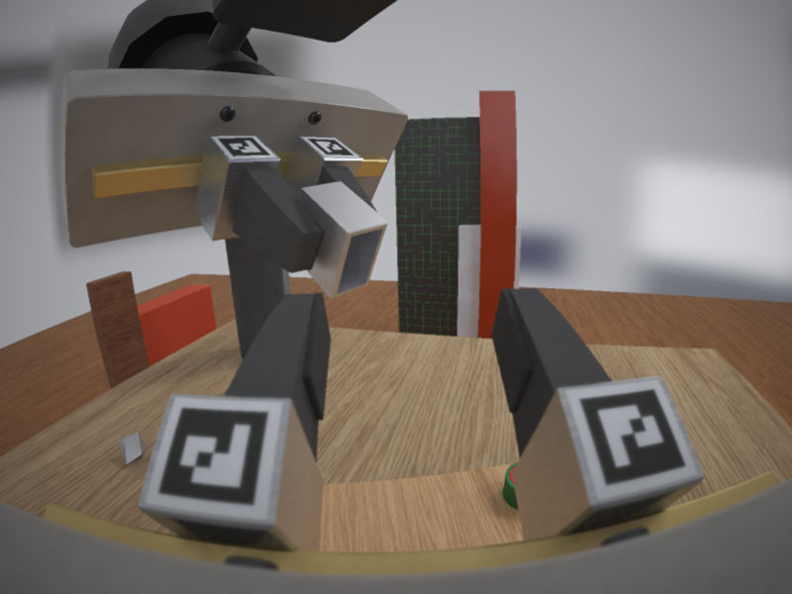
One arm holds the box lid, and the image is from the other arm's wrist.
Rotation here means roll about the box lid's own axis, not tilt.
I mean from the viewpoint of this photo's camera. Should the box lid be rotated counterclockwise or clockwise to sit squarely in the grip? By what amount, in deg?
7° clockwise
